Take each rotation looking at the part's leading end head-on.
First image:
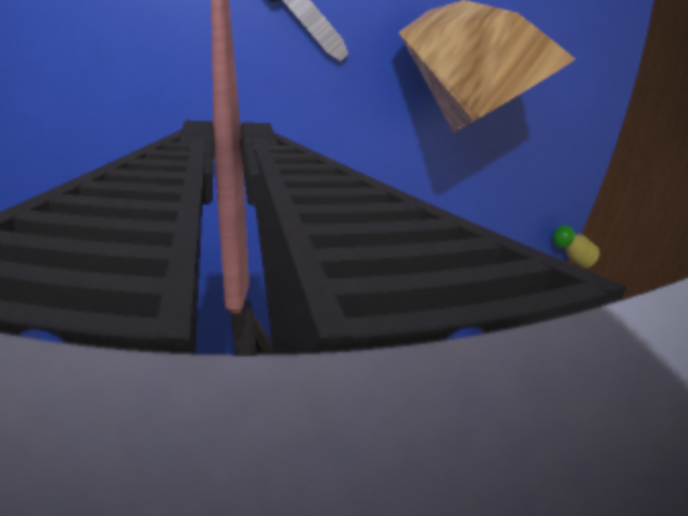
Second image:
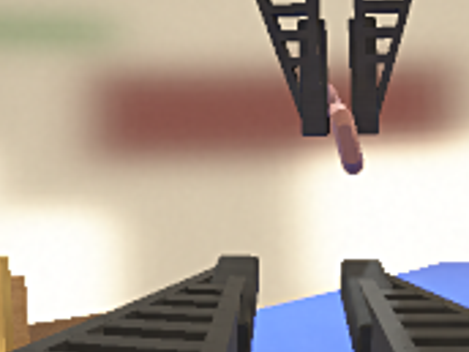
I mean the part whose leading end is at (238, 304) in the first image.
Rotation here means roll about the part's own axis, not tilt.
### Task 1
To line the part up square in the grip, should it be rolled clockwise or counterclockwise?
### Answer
clockwise
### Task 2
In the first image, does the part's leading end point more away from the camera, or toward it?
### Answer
away
